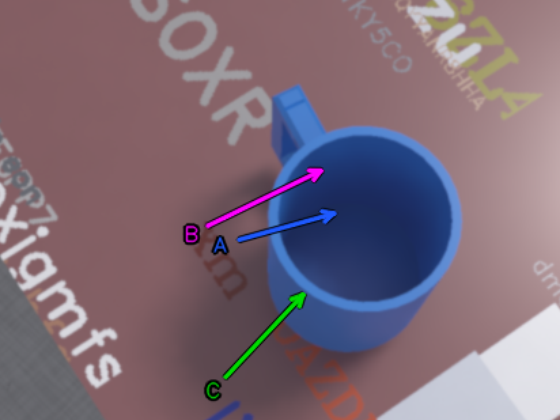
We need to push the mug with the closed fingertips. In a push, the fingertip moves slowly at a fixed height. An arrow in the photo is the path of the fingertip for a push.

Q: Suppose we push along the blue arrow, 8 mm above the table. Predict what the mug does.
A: It slides, and turns clockwise by about 25° (seen from above).
